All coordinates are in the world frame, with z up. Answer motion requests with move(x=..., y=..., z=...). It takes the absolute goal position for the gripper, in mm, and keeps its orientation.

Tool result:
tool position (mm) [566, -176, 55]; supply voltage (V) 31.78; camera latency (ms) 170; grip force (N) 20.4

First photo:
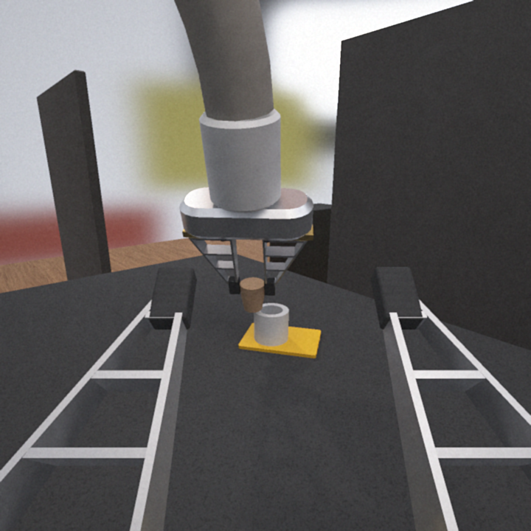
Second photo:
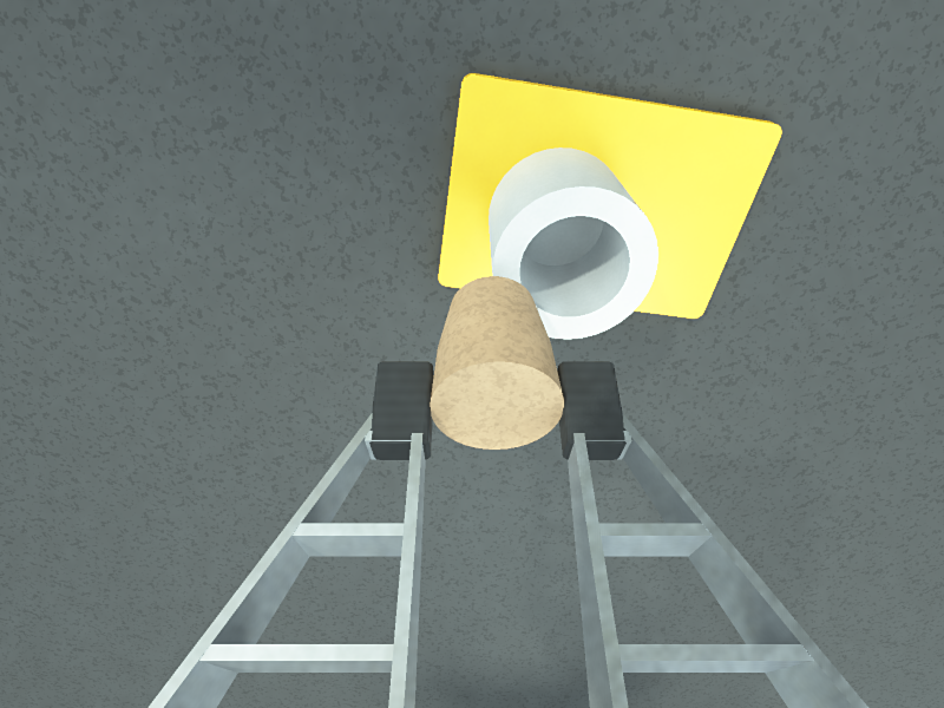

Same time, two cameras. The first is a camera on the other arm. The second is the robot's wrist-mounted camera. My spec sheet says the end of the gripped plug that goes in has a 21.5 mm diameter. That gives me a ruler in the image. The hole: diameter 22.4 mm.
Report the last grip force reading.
20.4 N
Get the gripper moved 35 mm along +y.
move(x=566, y=-141, z=55)
